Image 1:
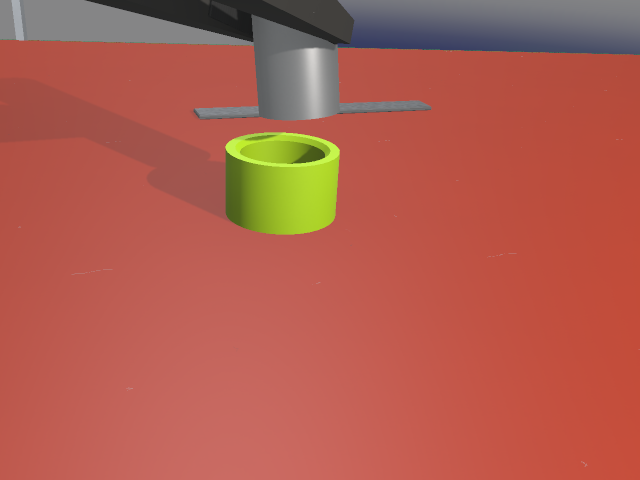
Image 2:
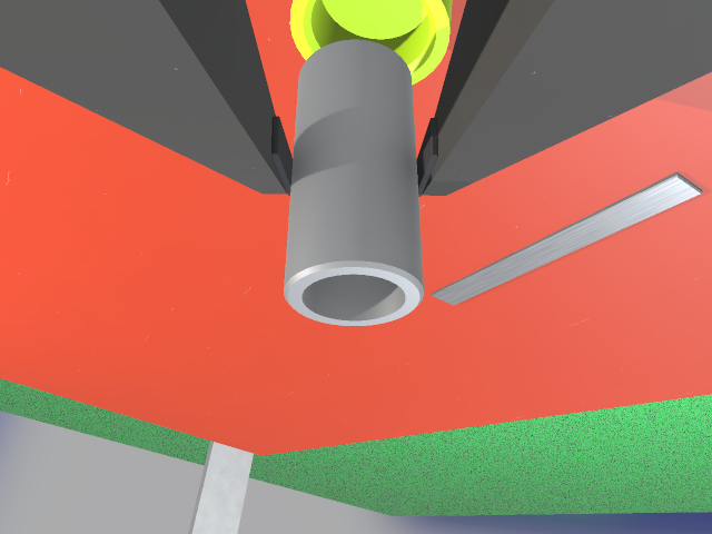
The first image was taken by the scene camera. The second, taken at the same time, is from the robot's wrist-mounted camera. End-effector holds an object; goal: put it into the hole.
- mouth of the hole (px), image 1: (283, 148)
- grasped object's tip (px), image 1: (299, 112)
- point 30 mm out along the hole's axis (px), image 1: (285, 75)
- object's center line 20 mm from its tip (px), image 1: (296, 62)
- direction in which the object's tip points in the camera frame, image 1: [0.04, 0.93, 0.35]
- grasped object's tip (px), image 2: (355, 85)
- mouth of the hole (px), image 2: (369, 32)
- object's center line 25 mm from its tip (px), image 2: (354, 152)
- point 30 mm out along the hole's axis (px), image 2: (356, 108)
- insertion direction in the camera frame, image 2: [0.12, -0.86, 0.49]
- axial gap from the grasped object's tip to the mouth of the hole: 14.4 mm
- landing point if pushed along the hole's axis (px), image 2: (361, 51)
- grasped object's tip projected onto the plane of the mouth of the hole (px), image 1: (297, 146)

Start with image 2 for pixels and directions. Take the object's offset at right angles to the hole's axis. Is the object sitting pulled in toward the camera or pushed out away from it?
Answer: Pushed out away from the camera, 7.4 mm.

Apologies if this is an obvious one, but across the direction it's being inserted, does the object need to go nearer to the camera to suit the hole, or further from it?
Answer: nearer

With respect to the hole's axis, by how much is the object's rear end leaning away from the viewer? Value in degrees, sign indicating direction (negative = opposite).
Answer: -1

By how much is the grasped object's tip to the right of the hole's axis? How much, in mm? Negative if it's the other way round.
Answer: -1.4

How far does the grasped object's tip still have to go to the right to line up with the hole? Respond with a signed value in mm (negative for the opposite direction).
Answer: 1.4

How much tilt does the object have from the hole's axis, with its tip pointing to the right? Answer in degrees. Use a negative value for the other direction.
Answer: -7

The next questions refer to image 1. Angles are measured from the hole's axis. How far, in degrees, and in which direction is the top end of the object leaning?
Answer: 6° to the left
